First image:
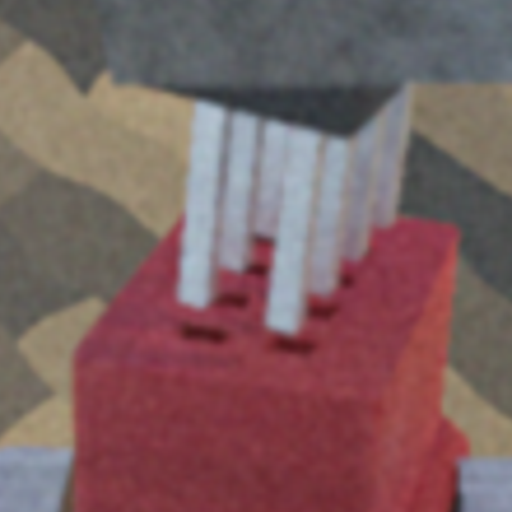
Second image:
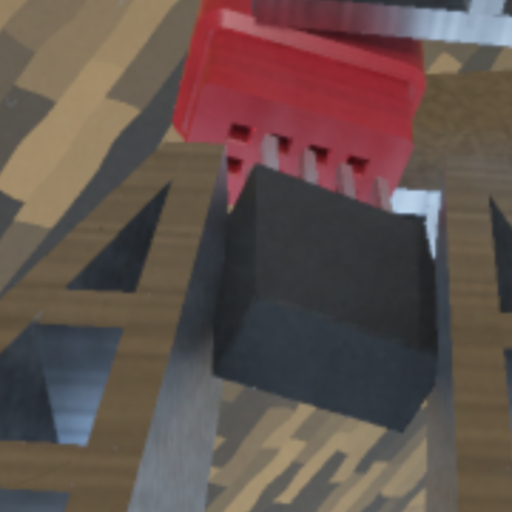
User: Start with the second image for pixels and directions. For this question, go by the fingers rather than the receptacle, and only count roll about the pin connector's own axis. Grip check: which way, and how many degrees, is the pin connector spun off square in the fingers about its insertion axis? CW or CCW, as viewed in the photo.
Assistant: CW 24°

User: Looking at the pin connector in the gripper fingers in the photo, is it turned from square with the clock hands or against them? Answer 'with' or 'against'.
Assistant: with

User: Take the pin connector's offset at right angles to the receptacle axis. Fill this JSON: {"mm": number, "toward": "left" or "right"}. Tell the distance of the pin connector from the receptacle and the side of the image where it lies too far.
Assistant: {"mm": 2.2, "toward": "right"}

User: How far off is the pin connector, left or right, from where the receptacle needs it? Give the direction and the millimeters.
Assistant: 2.2 mm right

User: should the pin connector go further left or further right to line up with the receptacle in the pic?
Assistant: further left

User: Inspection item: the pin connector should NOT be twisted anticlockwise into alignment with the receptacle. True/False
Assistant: False

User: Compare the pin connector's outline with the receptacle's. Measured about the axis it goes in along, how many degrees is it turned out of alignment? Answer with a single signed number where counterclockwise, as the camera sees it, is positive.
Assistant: -8 degrees

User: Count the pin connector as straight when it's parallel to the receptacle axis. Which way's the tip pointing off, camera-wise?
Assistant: Away from the camera.

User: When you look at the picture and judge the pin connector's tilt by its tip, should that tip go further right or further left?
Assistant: The tip should go further right.

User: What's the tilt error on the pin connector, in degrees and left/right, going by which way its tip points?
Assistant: 4° left
